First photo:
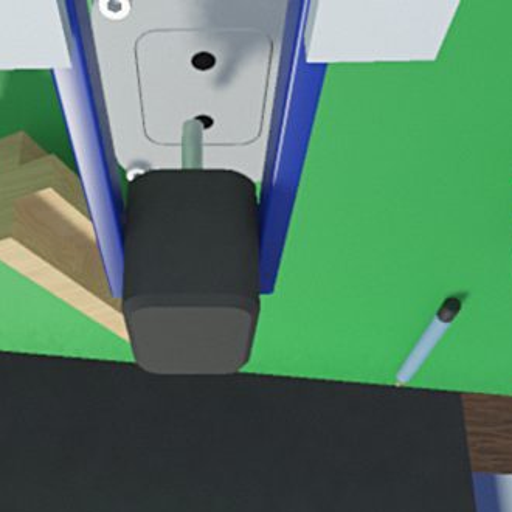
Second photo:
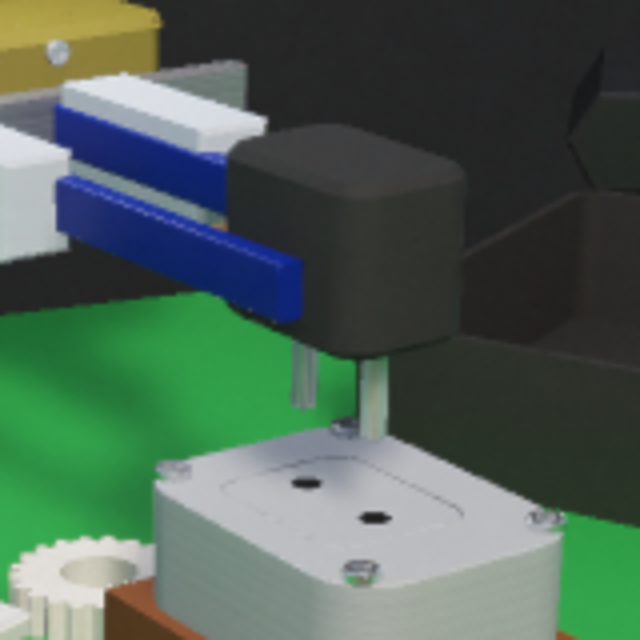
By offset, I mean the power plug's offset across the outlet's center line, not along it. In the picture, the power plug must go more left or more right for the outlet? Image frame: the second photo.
More right
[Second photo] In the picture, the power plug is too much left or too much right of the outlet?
Too much left
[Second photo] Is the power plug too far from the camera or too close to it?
Too close to the camera, by 3 mm.
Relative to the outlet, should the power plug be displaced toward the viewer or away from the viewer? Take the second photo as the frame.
Away from the viewer
